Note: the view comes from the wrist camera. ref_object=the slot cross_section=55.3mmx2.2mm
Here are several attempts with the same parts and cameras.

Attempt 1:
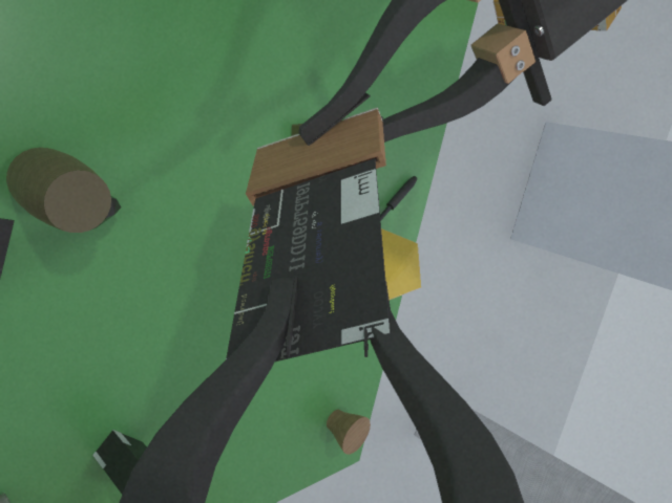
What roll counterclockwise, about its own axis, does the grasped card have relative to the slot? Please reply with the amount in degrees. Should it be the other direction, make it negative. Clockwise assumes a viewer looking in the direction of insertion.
1.4
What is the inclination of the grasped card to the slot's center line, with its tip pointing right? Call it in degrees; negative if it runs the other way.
-1.4
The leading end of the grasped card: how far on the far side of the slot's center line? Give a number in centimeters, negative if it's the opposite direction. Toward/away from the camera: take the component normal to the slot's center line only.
-0.04
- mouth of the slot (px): (313, 179)

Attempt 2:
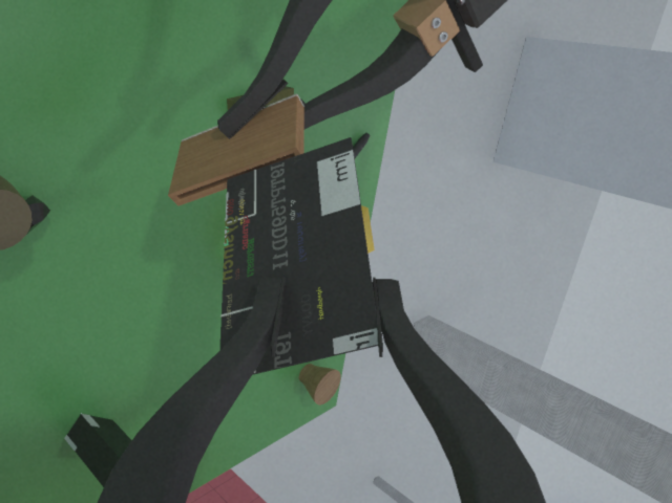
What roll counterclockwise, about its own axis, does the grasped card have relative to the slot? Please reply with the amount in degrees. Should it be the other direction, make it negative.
-1.5
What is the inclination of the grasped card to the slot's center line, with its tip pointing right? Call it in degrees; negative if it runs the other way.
-3.7
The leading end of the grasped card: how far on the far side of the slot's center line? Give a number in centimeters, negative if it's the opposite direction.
-1.39
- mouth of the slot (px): (234, 178)

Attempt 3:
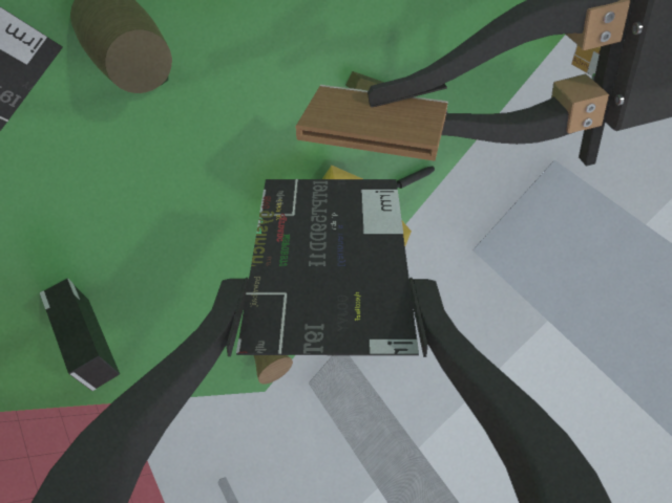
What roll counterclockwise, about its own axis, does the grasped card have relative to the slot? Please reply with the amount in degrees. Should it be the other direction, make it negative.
0.0
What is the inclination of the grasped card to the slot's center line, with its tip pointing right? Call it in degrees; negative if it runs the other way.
-13.9
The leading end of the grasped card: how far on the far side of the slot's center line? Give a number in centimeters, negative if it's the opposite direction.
1.12
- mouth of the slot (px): (364, 142)

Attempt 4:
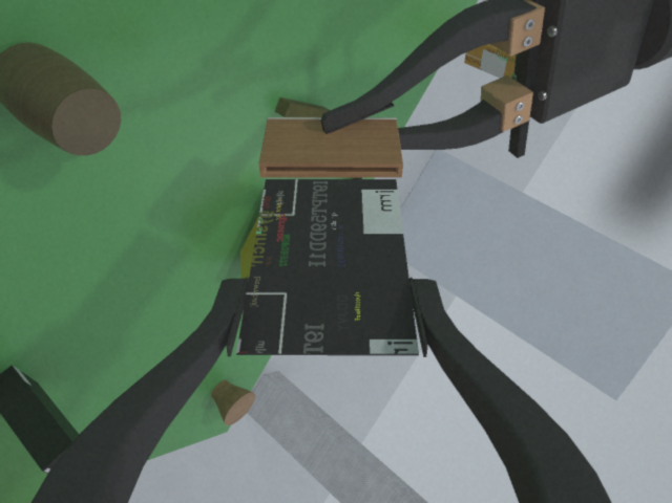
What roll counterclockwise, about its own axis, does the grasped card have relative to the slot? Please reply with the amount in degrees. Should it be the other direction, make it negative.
0.0
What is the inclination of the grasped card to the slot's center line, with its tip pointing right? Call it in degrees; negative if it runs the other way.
0.0
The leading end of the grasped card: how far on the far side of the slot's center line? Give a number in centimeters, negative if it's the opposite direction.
0.00
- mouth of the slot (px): (331, 170)

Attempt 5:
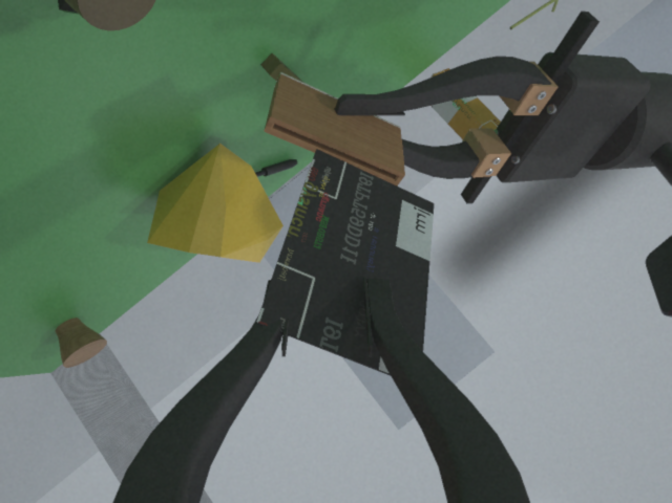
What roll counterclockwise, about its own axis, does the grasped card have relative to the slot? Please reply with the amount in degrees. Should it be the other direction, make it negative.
2.3
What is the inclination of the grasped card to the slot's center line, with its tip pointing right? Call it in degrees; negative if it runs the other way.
8.3
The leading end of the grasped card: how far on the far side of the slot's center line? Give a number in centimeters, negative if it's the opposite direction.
0.79
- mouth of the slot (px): (336, 153)

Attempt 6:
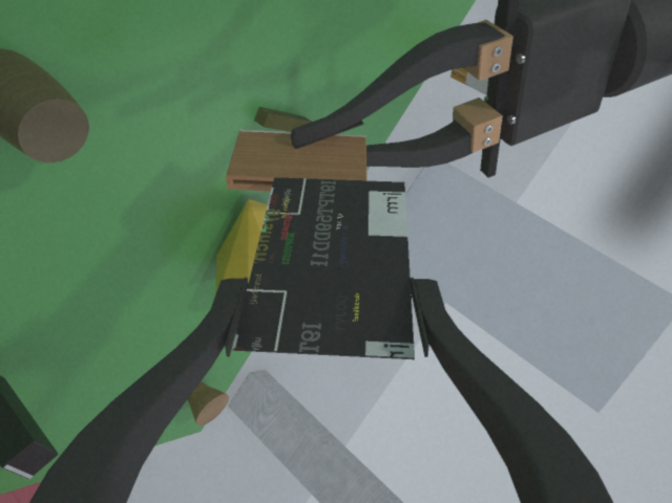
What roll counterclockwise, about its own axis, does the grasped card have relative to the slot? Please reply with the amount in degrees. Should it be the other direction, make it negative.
2.2
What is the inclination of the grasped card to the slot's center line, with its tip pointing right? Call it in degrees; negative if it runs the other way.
1.9
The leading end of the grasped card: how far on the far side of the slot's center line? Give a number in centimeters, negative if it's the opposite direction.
-0.93
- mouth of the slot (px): (296, 185)

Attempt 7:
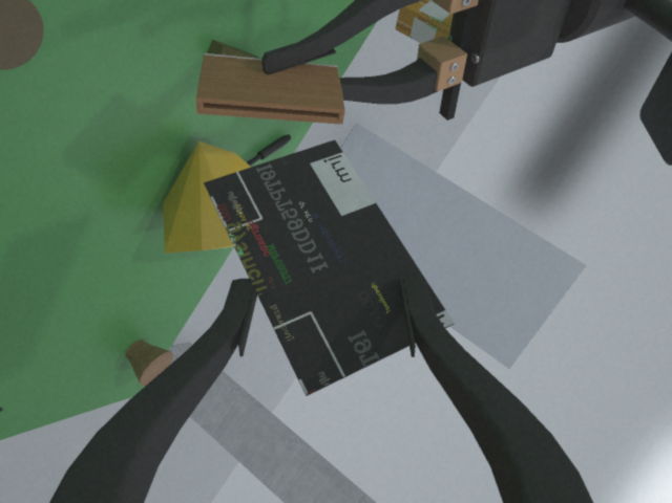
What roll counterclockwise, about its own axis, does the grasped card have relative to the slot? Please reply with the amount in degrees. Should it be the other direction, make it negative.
6.2
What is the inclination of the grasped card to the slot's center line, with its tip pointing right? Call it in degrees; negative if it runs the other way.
-23.7
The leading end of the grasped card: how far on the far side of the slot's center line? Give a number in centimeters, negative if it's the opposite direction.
0.31
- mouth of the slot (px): (271, 111)

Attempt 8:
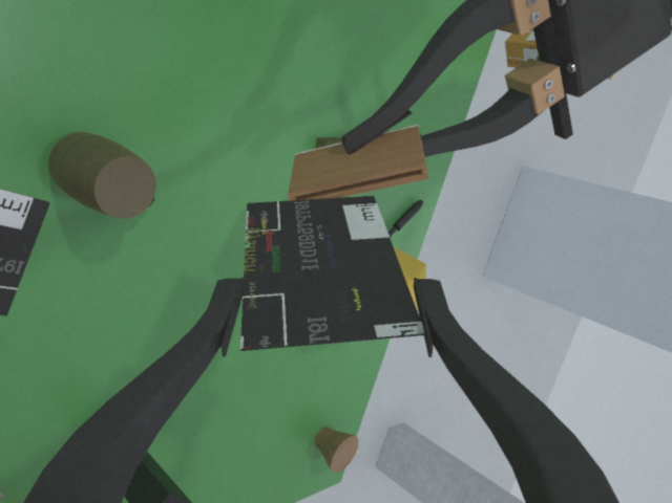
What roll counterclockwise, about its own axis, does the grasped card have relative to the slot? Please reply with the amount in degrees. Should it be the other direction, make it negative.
-15.5
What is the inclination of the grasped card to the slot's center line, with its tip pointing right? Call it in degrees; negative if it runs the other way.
-8.2
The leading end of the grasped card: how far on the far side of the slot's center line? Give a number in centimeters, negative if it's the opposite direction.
0.47
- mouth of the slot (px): (357, 186)
